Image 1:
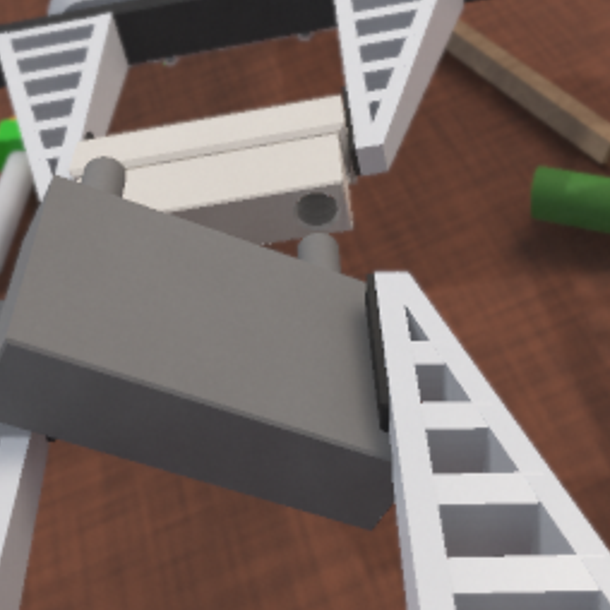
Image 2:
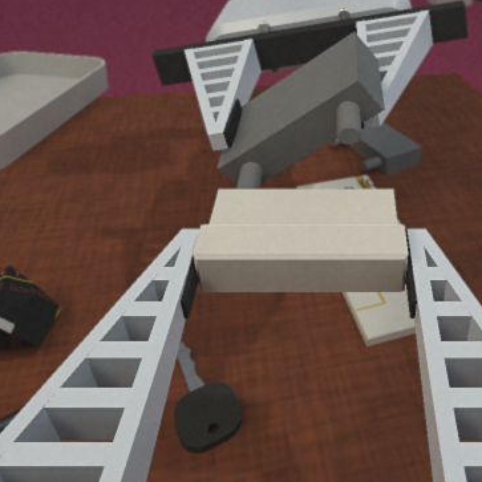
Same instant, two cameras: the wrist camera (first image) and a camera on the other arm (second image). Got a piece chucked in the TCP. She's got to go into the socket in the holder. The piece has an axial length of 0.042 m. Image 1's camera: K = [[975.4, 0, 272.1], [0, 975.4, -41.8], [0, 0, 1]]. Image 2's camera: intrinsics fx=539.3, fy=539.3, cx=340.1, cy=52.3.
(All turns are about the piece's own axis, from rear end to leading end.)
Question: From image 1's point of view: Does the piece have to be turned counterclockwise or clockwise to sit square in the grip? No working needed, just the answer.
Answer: Counterclockwise

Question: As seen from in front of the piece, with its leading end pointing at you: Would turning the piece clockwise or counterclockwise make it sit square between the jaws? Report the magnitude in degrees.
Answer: 27 degrees clockwise

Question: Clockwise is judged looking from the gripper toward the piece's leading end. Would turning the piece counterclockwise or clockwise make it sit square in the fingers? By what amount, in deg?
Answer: 27 degrees counterclockwise

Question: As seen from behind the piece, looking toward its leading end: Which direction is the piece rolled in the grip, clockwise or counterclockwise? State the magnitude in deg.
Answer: 27 degrees clockwise
